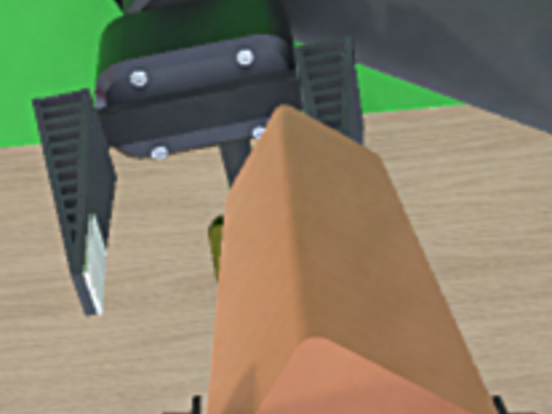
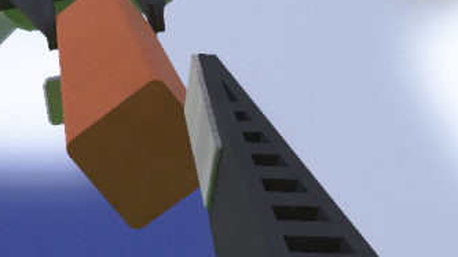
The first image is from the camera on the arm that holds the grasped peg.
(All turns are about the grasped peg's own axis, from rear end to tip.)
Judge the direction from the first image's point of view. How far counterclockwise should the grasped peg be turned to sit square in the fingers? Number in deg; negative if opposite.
29

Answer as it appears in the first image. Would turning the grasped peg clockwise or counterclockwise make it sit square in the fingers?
counterclockwise
